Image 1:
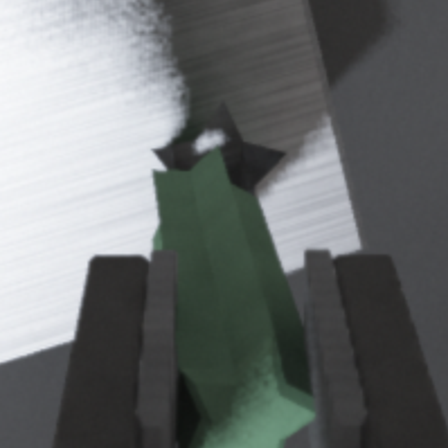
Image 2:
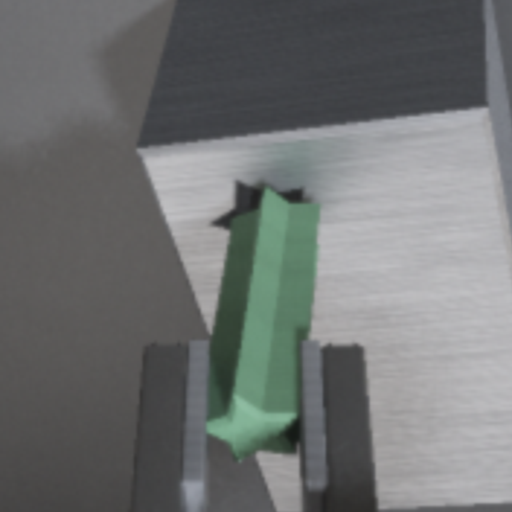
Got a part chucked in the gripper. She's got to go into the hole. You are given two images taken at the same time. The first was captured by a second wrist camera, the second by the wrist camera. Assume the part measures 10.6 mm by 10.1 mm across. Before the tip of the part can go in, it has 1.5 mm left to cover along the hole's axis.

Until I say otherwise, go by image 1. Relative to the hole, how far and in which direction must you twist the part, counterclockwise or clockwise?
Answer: Twist it 14° counterclockwise.
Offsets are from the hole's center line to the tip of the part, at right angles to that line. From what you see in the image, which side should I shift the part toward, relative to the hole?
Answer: The right
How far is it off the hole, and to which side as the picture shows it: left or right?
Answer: 2 mm to the left
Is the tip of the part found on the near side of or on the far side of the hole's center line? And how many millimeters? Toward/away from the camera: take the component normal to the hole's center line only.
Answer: Far side, 1 mm
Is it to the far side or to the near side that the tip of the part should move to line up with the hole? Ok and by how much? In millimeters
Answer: Near side, 1 mm
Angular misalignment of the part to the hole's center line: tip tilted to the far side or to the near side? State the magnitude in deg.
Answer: 0°
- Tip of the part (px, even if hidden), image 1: (199, 199)
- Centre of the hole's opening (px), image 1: (218, 173)
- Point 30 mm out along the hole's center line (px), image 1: (274, 373)
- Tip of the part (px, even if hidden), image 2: (281, 218)
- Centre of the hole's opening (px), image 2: (265, 218)
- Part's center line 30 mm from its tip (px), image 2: (251, 431)
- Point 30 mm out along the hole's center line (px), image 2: (233, 427)
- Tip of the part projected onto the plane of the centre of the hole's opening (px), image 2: (282, 209)
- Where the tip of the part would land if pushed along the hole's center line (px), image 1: (197, 191)
